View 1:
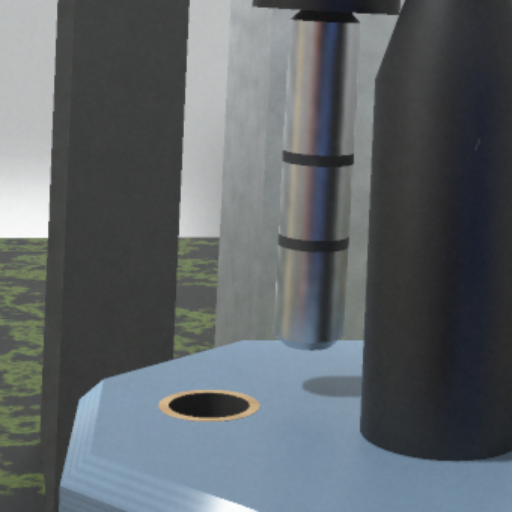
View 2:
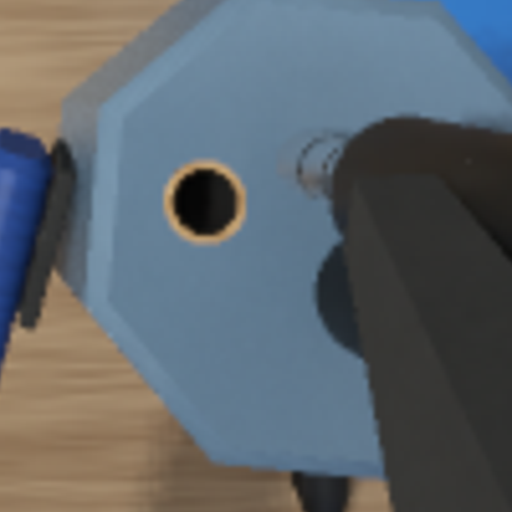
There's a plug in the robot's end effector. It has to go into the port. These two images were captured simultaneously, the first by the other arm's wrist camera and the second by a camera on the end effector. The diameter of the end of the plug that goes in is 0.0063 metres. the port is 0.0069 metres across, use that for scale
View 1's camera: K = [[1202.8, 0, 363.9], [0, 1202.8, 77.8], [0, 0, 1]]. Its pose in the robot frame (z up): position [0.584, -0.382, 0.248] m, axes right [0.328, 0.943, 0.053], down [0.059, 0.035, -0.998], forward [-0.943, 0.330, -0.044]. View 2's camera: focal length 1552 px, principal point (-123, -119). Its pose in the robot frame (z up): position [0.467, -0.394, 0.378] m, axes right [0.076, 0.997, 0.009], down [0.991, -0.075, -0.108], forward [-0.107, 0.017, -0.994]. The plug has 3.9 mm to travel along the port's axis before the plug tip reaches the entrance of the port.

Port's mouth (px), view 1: (209, 405)
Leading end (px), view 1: (307, 343)
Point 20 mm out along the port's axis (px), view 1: (218, 170)
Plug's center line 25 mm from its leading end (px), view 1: (323, 66)
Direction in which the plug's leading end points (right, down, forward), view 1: [-0.06, 1.00, 0.06]
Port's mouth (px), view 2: (205, 202)
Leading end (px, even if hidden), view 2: (304, 162)
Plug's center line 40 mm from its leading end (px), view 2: (455, 211)
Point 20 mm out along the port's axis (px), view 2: (251, 222)
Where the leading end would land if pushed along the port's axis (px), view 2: (294, 159)
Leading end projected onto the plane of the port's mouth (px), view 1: (306, 386)

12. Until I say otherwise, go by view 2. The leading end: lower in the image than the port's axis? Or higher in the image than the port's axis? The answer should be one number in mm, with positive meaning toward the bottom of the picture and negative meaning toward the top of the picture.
-4.3

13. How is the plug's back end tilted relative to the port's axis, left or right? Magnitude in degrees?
Right, 0.4°

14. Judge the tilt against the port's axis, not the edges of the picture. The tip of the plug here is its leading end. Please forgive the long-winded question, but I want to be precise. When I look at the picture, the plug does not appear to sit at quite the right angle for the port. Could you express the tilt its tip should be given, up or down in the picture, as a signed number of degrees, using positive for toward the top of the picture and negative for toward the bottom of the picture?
-1.6°

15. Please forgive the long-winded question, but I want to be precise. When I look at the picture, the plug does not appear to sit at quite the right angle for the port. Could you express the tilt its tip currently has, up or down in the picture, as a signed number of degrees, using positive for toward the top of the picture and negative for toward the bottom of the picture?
+1.6°

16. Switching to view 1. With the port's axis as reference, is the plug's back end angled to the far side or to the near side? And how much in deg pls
Near side, 1.5°
